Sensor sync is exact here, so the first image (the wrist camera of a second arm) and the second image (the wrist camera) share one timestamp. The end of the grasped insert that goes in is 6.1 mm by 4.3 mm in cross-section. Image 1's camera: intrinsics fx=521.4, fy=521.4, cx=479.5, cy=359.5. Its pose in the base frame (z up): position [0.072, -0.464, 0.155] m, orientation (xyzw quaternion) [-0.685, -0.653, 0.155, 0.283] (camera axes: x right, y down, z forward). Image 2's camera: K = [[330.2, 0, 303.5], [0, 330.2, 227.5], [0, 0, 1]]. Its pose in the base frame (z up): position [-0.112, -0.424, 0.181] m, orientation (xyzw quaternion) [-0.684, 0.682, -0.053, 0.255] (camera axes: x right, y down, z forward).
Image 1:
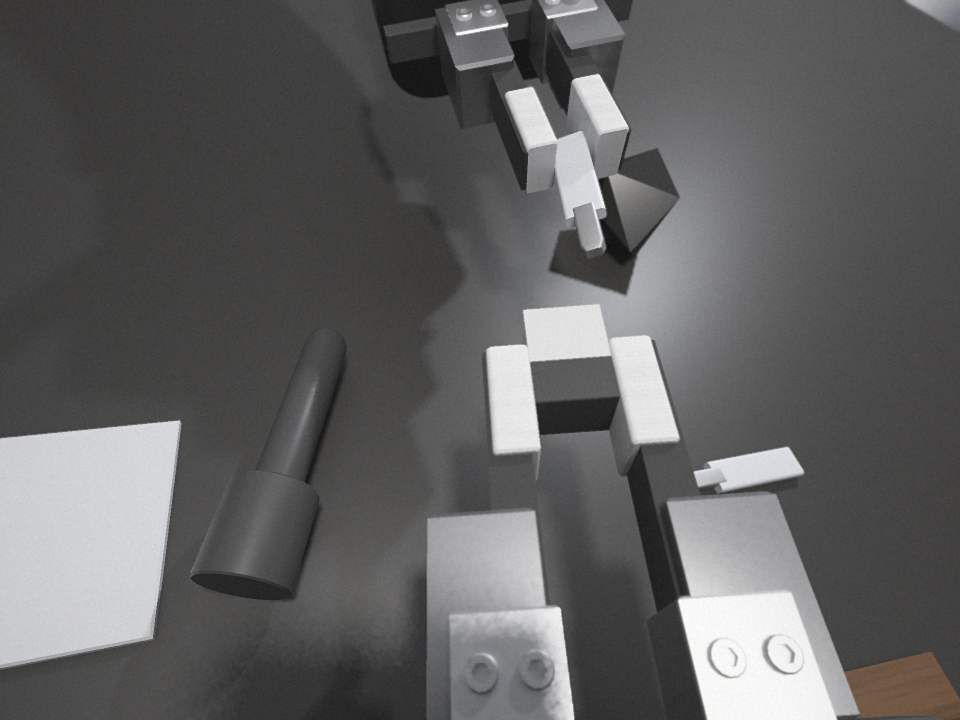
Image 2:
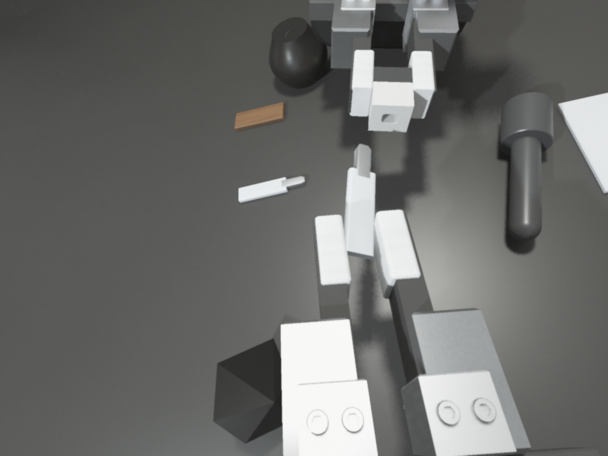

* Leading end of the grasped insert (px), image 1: (594, 252)
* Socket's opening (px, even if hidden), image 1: (558, 327)
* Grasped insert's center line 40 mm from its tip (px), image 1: (570, 156)
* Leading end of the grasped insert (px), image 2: (363, 147)
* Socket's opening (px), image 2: (389, 118)
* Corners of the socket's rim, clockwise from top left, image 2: (382, 114), (399, 114), (396, 123), (381, 122)
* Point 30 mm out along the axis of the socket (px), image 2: (389, 174)
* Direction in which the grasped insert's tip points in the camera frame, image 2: [0.12, -0.89, 0.44]
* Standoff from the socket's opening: 20 mm
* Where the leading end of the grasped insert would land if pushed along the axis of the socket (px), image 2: (364, 111)
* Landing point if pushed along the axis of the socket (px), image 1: (609, 314)
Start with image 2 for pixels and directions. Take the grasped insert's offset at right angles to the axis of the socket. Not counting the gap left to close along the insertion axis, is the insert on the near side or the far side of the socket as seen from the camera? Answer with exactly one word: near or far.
near
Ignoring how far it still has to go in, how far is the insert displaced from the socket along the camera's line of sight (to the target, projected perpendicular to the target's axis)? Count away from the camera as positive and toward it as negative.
-5 mm
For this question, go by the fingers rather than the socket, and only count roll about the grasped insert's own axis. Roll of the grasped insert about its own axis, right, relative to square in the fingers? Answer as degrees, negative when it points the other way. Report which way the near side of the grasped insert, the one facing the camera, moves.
17
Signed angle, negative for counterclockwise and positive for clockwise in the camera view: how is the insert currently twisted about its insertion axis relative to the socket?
18°
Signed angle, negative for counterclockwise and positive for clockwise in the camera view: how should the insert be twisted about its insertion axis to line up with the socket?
-18°
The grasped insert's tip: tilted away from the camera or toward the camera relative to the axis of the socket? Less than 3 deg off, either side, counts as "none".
none
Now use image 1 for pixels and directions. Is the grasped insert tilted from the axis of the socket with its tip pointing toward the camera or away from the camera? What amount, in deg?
0 deg
